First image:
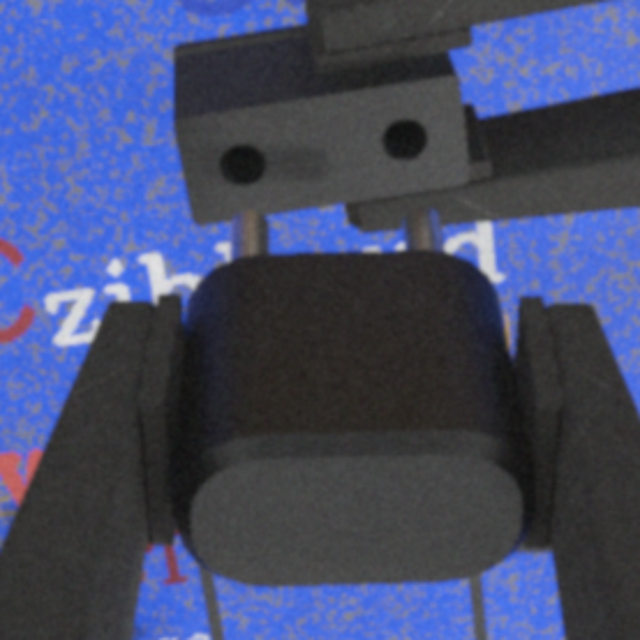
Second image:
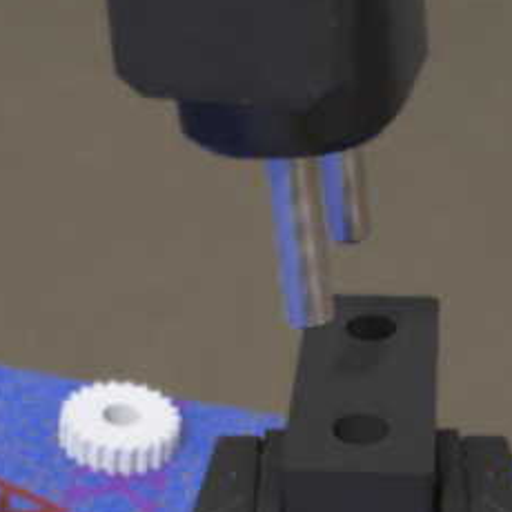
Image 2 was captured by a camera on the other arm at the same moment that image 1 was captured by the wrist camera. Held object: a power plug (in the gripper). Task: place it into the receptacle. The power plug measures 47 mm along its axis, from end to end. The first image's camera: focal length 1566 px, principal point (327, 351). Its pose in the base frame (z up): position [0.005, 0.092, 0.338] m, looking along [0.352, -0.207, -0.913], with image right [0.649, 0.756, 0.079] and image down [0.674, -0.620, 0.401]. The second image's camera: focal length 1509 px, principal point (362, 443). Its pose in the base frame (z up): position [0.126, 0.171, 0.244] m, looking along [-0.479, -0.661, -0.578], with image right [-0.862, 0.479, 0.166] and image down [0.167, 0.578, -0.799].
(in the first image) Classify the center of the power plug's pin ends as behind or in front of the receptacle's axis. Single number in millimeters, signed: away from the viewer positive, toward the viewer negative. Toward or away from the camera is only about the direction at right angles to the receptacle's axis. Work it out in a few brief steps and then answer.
The first image: tip at (335, 222), receptacle at (323, 152)
The second image: tip at (332, 277), receptacle at (366, 375)
Let g be the gap along the axis, d the offset away from the first image's camera, and s the offset to the right in the first image
s ≈ -0.1 mm
In the first image it looks 7.8 mm out along the axis: 0.45 g + 0.89 d = 7.8
In the second image it looks 9.4 mm out along the axis: 0.85 g + 0.01 d - 0.53 s = 9.4
Solving: g = 11.0 mm, d = 3.2 mm
Answer: +3.2
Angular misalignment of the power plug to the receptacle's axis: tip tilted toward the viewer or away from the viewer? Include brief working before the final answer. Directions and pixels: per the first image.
If it were straight, the power plug would be seen about 29° from end-on
It's seen about 35° from end-on
Its tail end leans 35 - 29 = 6° away from the viewer, so its tip points toward the viewer
Answer: toward
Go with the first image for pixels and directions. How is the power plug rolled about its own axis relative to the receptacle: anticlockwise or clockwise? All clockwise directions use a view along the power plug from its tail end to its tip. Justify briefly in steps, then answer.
Across its tip, its midline runs from (231, 224) to (439, 220)
Matched to the receptacle, that would run from (232, 235) to (439, 209)
So it's rolled about 7° clockwise
Answer: clockwise
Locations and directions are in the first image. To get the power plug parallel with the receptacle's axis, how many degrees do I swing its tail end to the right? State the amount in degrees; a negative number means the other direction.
+4
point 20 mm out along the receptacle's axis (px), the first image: (339, 237)
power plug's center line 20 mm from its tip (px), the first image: (343, 335)
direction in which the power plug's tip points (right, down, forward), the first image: [-0.04, -0.63, 0.77]
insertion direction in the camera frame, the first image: [-0.08, -0.55, 0.83]
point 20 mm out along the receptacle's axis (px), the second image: (366, 189)
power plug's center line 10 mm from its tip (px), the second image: (320, 177)
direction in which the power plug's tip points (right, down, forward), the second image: [0.09, 0.86, 0.51]
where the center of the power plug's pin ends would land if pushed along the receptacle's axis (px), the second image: (333, 374)
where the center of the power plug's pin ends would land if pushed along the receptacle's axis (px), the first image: (327, 177)
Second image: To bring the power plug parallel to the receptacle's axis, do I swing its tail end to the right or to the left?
right
